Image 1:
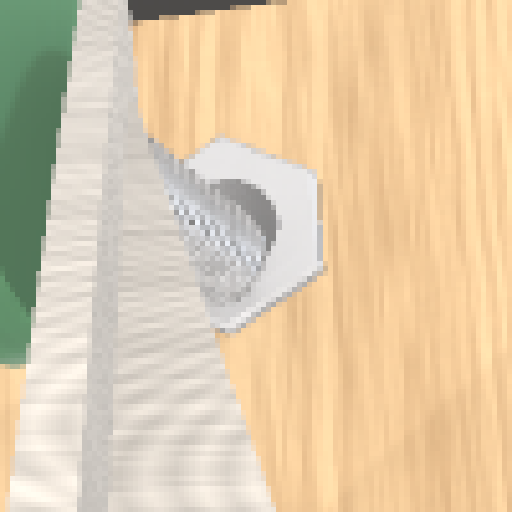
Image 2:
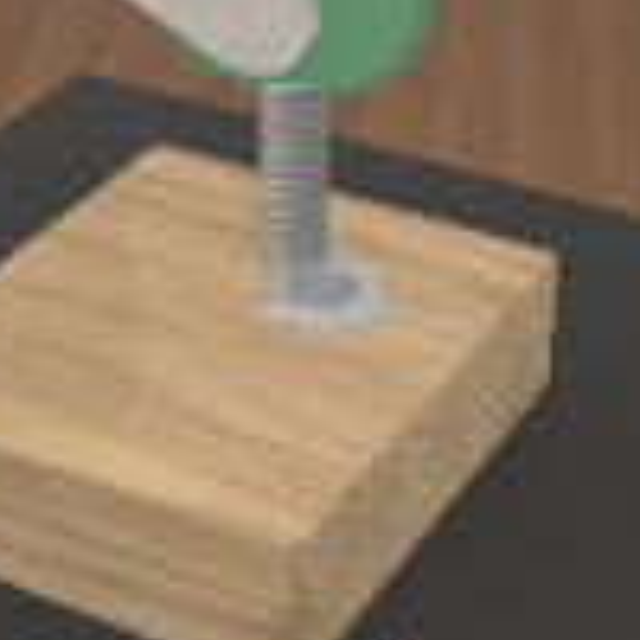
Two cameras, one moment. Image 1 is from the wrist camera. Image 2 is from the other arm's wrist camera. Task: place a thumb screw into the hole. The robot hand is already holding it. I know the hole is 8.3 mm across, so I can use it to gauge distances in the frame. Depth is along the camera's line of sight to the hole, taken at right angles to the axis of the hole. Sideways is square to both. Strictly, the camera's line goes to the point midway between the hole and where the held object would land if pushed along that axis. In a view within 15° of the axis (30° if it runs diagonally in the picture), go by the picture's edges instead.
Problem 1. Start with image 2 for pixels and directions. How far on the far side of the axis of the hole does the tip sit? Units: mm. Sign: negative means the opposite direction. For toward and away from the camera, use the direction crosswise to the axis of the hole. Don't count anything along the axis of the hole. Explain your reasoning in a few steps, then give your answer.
Image 2: tip at (295, 261), hole at (323, 287)
Image 1: tip at (218, 258), hole at (223, 228)
Let g be the gap along the axis, d the offset away from image 2's camera, and s the offset to the right in image 2
s ≈ -3.2 mm
In image 2 it looks 3.0 mm out along the axis: 0.85 g + 0.53 d = 3.0
In image 1 it looks -1.3 mm across the axis (right is positive): -0.99 d - 0.14 s = -1.3
Solving: g = 2.4 mm, d = 1.8 mm
Answer: +1.8

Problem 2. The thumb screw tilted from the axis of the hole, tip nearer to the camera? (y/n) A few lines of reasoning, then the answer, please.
If it were straight, the thumb screw would be seen about 59° from end-on
It's seen about 72° from end-on
Its rear end leans 72 - 59 = 13° further from the camera, so its tip points nearer to the camera
Answer: Yes

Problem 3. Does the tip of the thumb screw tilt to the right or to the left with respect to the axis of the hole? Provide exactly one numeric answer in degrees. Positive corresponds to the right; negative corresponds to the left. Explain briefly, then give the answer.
Tip at (295, 261)
20 mm back along its center line: (293, 92)
If it were straight, that would be at (294, 106)
The difference has a component of 1.4 px to the left
At about 8.98 px/mm, that's 1.4 / 8.98 = 0.2 mm
Its rear end leans asin(0.2 / 20) = 1° that way, so its tip points to the right
Answer: +1

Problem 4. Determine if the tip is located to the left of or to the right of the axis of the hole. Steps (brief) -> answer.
Tip at (295, 261), hole at (323, 287)
Gap along the axis ≈ 2.4 mm
Pushed straight in, it lands at (295, 279)
Its miss has a component of 28.0 px to the left
Scale that way ≈ 8.64 px/mm
Offset = 28.0 / 8.64 = 3.2 mm
Answer: Left

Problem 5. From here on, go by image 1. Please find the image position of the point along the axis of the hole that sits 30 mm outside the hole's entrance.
(121, 23)

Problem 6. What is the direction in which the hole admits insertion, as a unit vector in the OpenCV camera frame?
[0.13, 0.61, 0.78]

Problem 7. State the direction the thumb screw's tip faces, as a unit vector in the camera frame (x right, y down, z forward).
[0.30, 0.48, 0.82]

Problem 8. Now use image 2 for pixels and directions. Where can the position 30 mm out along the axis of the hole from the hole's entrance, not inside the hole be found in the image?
(324, 51)

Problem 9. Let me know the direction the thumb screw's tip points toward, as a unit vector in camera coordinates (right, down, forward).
[0.00, 0.92, 0.39]

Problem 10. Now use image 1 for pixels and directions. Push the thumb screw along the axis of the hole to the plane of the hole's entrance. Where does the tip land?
(226, 272)
